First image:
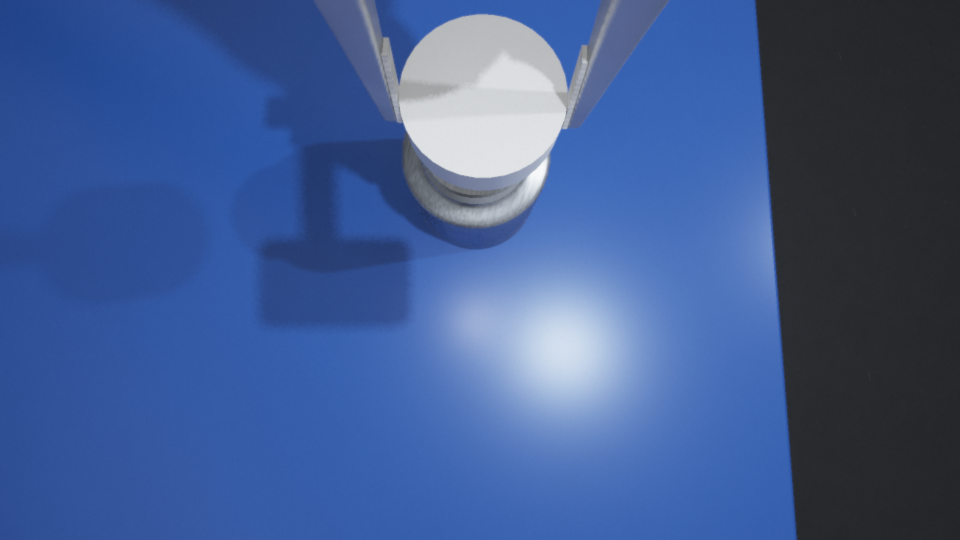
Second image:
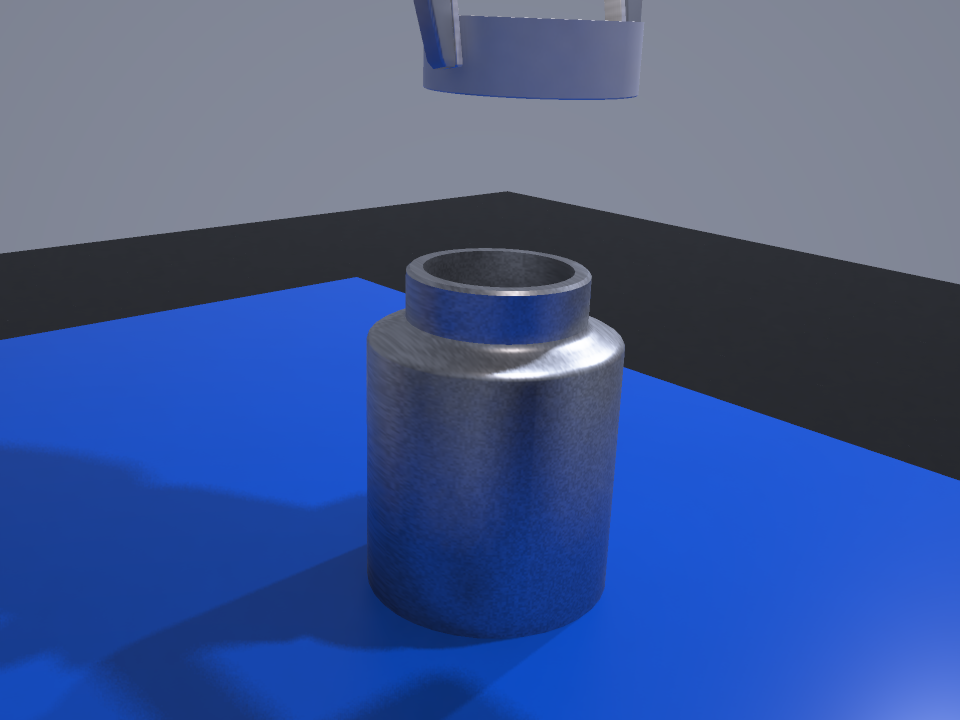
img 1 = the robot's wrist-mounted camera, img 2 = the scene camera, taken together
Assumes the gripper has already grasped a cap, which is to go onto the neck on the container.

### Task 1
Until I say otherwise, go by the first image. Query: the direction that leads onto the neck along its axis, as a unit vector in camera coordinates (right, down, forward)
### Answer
[-0.01, 0.09, 1.00]
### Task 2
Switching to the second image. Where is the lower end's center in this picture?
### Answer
(530, 90)
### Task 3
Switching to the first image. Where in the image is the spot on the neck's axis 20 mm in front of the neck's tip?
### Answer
(476, 121)
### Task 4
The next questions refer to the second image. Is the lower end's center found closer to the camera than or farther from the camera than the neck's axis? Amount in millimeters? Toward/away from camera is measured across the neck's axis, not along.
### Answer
Closer, 3 mm
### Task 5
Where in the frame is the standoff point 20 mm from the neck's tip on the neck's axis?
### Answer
(502, 179)
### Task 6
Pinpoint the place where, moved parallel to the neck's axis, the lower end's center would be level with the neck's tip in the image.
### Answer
(521, 271)
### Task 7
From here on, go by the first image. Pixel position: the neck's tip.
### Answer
(476, 141)
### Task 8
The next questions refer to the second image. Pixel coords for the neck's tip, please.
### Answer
(498, 267)
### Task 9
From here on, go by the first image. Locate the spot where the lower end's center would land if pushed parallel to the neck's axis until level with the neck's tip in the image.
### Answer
(481, 155)
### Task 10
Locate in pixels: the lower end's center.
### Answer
(482, 115)
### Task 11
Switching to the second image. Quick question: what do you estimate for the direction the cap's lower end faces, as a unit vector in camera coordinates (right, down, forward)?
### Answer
[-0.04, 0.95, 0.32]
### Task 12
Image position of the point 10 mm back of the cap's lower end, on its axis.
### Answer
(532, 41)
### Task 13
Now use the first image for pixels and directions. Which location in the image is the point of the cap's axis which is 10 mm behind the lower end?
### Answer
(483, 101)
